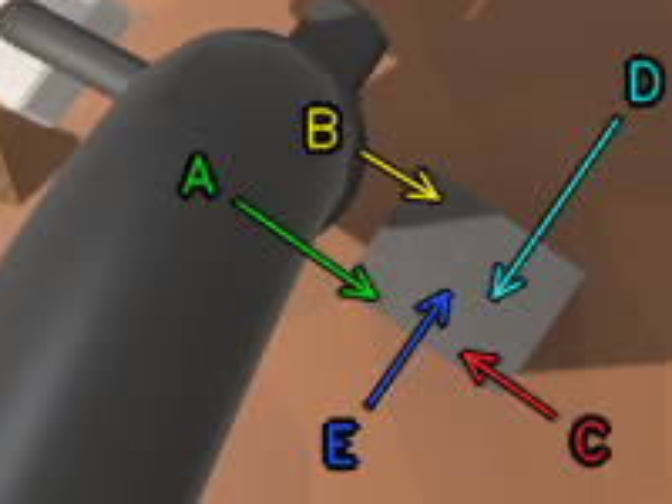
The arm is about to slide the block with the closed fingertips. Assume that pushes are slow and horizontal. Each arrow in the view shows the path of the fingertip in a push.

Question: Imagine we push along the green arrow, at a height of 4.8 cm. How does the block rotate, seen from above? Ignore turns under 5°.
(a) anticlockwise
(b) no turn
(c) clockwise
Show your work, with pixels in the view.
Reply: The push goes from (237, 201) to (372, 295).
In the view, it goes mostly right.
The center of mass is at (462, 274).
The push's line passes below the center of mass.
Pushing right, below the center of mass, turns it counterclockwise.
Answer: a
